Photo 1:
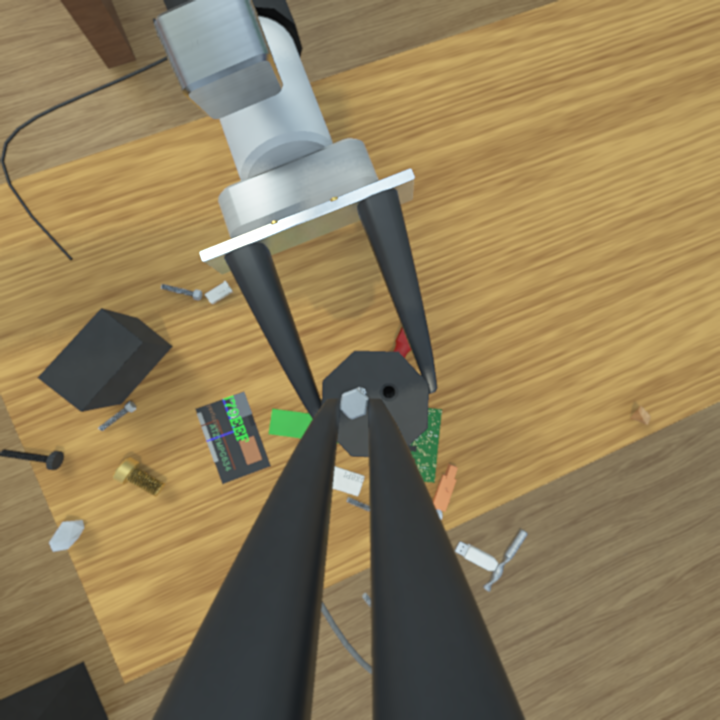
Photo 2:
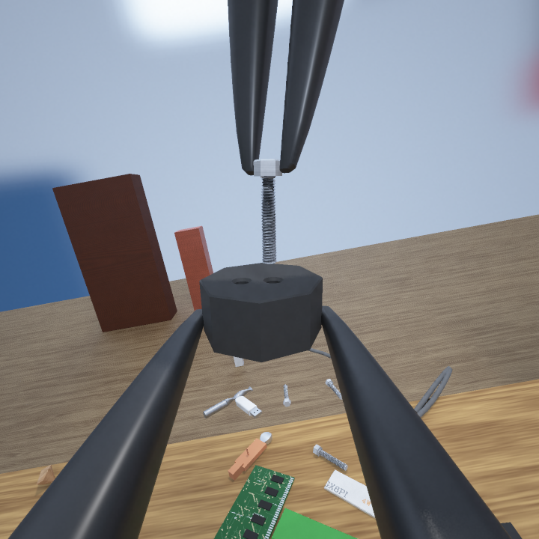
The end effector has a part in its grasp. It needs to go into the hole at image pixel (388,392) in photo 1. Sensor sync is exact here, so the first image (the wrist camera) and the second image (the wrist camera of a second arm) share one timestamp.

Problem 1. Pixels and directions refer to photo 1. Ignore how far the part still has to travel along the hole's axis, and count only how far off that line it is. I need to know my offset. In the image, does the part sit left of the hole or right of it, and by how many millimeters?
Left of it, 13 mm
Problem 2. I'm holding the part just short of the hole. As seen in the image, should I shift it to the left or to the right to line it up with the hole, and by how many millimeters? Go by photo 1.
To the right, 13 mm
